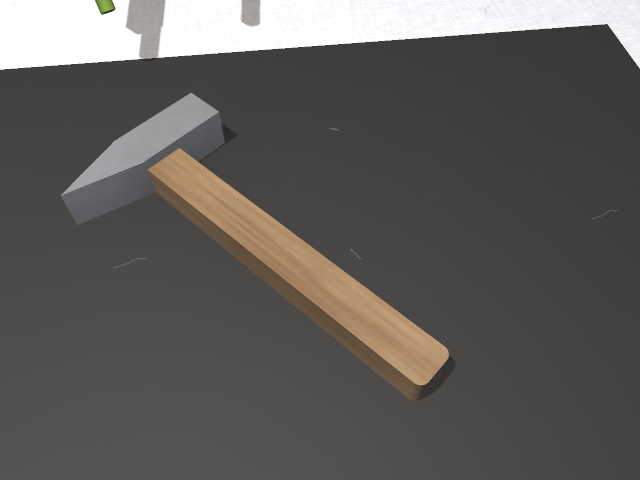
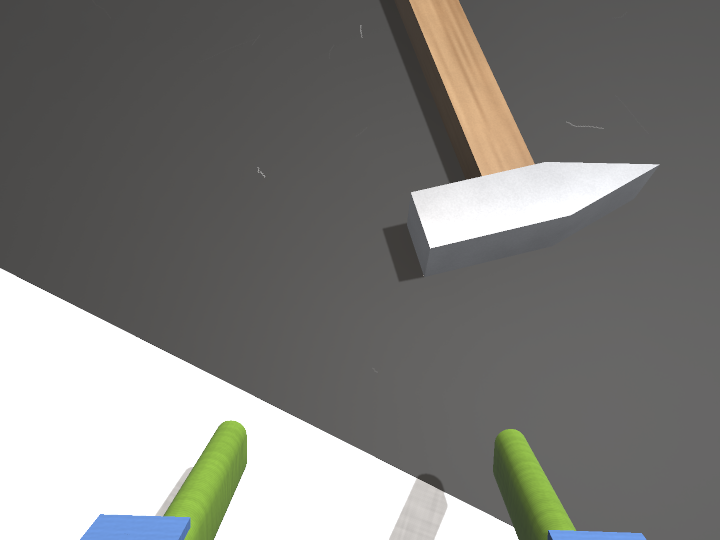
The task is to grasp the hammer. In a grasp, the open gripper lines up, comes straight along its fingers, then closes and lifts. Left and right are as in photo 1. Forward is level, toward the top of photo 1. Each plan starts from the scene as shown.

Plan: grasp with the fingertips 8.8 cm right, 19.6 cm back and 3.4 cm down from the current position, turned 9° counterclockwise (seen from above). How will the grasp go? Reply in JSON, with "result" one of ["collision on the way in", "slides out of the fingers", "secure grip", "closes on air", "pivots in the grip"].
{"result": "pivots in the grip"}

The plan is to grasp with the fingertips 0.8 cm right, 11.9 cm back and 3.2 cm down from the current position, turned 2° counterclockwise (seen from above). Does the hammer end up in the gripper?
No

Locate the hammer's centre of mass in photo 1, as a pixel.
[169, 163]

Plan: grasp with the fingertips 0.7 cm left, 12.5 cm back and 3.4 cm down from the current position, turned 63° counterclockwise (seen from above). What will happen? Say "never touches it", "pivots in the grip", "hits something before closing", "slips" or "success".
success

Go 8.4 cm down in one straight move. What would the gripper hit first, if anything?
The table

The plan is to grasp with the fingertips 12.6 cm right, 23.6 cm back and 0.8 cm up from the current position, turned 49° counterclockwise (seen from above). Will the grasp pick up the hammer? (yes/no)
no

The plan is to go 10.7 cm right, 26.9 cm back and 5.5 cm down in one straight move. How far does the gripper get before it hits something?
About 9.3 cm

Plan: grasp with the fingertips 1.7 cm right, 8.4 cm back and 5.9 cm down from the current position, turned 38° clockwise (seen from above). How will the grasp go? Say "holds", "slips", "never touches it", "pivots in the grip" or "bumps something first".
bumps something first

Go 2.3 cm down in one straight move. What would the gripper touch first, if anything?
Nothing

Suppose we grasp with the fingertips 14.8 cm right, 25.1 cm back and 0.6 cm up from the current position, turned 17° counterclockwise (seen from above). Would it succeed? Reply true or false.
false
